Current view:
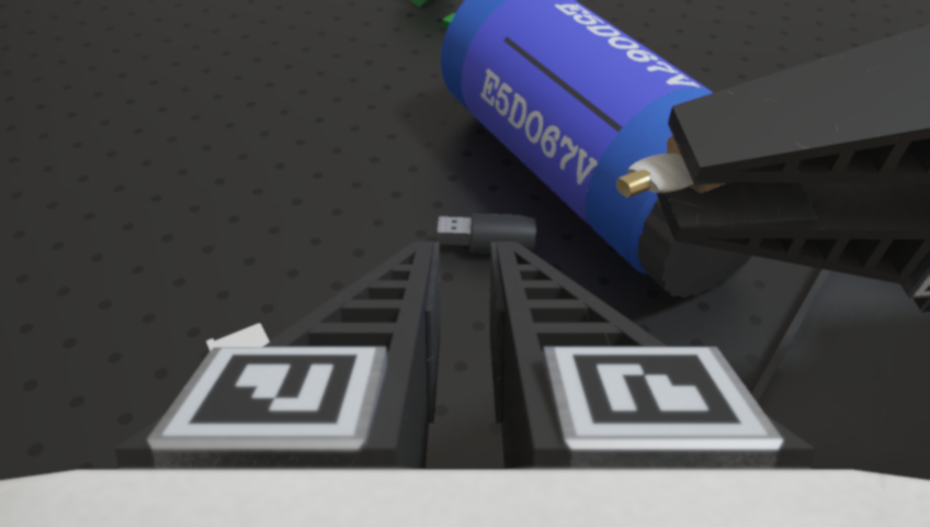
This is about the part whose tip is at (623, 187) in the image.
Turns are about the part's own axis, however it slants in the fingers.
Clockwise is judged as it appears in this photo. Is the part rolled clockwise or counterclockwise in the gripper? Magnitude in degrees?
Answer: counterclockwise, 16.3 degrees

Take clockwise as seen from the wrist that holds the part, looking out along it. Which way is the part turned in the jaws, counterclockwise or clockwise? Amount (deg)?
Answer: clockwise, 16.3 degrees

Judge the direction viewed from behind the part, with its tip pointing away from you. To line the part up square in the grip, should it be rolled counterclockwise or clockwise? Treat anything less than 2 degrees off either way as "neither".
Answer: counterclockwise
